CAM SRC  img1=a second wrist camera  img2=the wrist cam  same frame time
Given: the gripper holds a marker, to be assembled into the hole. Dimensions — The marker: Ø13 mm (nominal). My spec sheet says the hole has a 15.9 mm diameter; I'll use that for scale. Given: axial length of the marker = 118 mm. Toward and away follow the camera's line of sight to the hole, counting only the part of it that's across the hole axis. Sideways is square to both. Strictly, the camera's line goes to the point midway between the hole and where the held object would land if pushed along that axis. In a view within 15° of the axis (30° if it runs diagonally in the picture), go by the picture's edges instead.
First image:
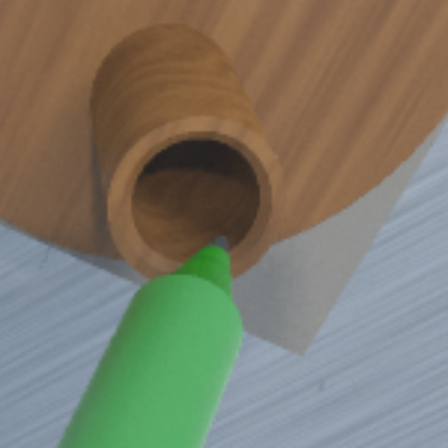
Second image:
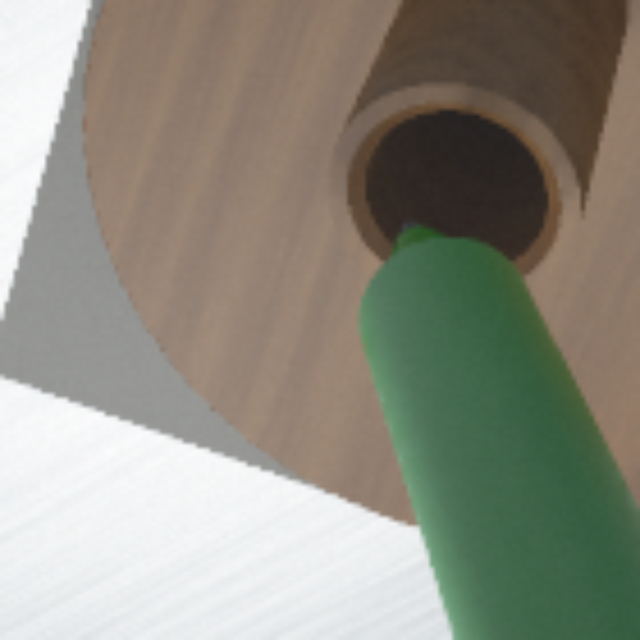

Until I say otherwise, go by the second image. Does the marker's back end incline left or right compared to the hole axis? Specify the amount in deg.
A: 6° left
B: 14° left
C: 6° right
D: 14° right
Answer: D
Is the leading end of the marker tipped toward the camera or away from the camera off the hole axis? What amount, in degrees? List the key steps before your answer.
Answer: Leading end at (410, 228)
50 mm back along its center line: (512, 482)
If it were straight, that would be at (279, 584)
The difference has a component of 144.5 px toward the camera
At about 12.47 px/mm, that's 144.5 / 12.47 = 11.6 mm
Its back end leans asin(11.6 / 50) = 13° that way, so its leading end points away from the camera
So: Away, 13°
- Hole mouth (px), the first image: (196, 205)
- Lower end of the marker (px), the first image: (222, 240)
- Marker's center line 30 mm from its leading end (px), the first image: (163, 372)
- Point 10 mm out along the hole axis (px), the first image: (205, 235)
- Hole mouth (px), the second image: (454, 200)
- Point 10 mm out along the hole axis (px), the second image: (435, 255)
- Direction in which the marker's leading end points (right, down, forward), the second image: [-0.31, -0.41, 0.86]
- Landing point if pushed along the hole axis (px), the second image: (425, 185)
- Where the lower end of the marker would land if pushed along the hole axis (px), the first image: (214, 217)
